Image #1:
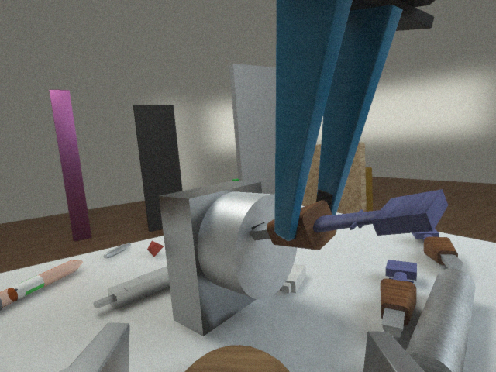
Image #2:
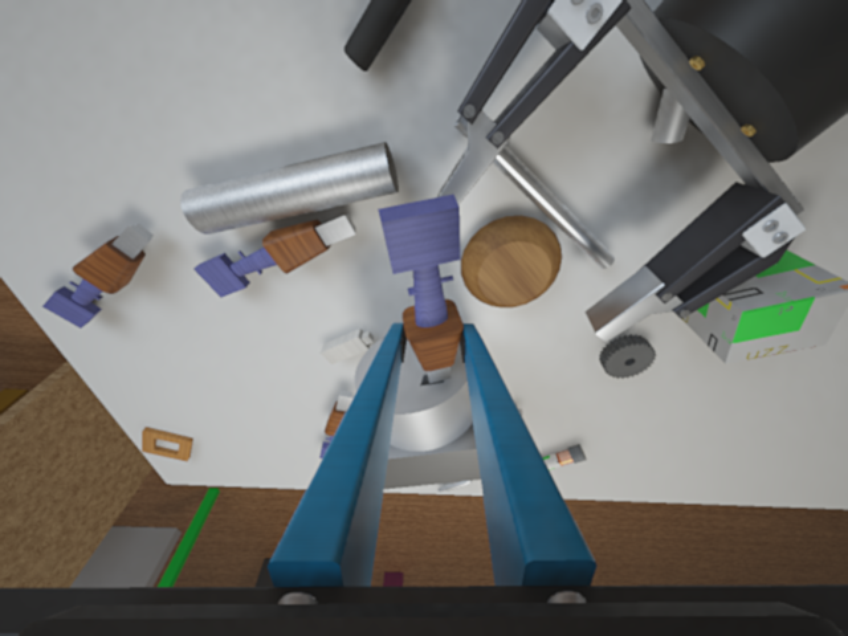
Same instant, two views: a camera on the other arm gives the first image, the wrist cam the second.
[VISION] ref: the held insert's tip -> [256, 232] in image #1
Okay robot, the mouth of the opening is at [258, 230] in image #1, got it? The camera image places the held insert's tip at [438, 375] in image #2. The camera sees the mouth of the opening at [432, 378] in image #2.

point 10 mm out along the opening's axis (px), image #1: [270, 232]
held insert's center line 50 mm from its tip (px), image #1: [319, 224]
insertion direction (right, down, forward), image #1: [-0.76, -0.03, 0.65]
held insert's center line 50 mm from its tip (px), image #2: [432, 320]
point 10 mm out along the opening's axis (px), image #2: [428, 366]
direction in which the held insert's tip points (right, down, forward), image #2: [0.07, 0.61, 0.79]
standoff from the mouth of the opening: 1 mm
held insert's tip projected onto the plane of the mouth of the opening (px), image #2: [439, 377]
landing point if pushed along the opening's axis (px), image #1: [254, 232]
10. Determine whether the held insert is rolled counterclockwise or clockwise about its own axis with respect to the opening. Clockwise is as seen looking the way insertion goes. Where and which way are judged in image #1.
counterclockwise
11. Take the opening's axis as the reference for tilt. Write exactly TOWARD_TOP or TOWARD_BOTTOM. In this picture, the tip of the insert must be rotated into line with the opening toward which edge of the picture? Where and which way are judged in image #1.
TOWARD_TOP
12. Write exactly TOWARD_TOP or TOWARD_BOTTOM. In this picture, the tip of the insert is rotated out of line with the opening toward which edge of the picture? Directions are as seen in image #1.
TOWARD_BOTTOM
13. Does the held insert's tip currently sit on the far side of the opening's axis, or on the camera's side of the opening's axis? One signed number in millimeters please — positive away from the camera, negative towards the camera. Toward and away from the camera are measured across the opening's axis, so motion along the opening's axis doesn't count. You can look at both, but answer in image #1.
-3
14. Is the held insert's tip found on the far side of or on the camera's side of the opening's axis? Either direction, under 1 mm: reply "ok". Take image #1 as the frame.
camera's side
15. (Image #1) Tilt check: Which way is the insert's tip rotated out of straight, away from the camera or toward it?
The tip is rotated 12° away from the camera.
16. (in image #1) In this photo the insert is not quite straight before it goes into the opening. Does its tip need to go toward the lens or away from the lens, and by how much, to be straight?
Toward the lens, 12°
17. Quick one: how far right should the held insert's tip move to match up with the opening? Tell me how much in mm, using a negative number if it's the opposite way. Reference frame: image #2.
-4
